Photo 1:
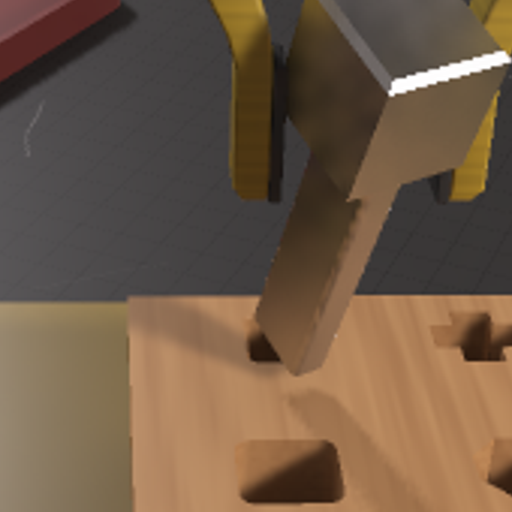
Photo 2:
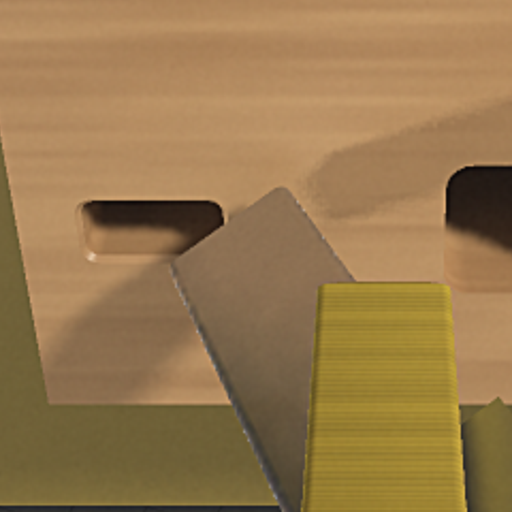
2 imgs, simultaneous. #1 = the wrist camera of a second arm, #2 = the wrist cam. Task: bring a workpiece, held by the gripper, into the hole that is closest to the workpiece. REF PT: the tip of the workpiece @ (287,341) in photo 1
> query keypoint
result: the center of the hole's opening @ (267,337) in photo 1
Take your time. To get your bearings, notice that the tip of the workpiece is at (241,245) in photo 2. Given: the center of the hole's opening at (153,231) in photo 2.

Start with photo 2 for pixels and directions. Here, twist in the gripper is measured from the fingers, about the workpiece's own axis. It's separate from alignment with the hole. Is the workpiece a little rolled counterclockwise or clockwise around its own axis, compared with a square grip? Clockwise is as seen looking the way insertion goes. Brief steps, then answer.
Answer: Across its leading end, its midline runs from (182,288) to (299,203)
Square in the fingers, that would run from (170,261) to (308,230)
So it's rolled about 27° counterclockwise
Answer: counterclockwise
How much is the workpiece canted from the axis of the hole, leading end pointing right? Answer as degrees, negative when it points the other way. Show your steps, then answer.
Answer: Leading end at (241,245)
10 mm back along its center line: (272,298)
If it were straight, that would be at (229,317)
The difference has a component of 37.3 px right
At about 11.87 px/mm, that's 37.3 / 11.87 = 3.1 mm
Its back end leans asin(3.1 / 10) = 18° that way, so its leading end points left
Answer: -18
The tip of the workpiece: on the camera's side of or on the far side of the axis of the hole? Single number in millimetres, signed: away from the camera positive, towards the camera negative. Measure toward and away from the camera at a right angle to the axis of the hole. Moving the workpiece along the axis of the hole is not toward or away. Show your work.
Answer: Photo 2: leading end at (241,245), hole at (153,231)
Photo 1: leading end at (287,341), hole at (267,337)
Let g be the gap along the axis, d the offset away from photo 2's camera, and s the offset to the right in photo 2
s ≈ 8.2 mm
In photo 2 it looks -0.6 mm out along the axis: 0.61 g + 0.79 d - 0.04 s = -0.6
In photo 1 it looks -0.4 mm out along the axis: 0.84 g + 0.07 d - 0.53 s = -0.4
Solving: g = 5.1 mm, d = -4.2 mm
Answer: -4.2
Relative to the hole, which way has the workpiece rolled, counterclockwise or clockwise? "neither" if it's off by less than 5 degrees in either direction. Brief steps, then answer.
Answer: Across its leading end, its midline runs from (182,288) to (299,203)
Matched to the hole, that would run from (170,260) to (309,232)
So it's rolled about 28° counterclockwise
Answer: counterclockwise
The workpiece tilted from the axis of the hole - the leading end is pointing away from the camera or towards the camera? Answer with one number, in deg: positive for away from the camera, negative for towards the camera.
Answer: 14
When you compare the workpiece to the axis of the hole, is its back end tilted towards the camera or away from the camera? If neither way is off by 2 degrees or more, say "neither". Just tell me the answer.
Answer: towards
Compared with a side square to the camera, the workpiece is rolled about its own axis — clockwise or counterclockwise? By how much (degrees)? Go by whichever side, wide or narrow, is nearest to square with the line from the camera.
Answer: 5 degrees counterclockwise
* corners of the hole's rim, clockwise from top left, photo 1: (244,315), (283,315), (291,360), (250,360)
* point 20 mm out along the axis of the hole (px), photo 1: (273,226)
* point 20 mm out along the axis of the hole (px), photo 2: (115,377)
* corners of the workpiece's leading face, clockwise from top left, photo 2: (163,265), (282,180), (315,226), (199,310)
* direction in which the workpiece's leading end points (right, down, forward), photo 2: [-0.36, -0.35, 0.87]
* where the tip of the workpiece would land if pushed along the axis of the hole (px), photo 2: (246,213)
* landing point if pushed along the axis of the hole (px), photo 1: (286,368)
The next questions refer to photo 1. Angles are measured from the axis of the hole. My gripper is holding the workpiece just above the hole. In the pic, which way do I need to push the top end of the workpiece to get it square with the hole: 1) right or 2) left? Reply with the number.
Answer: 2
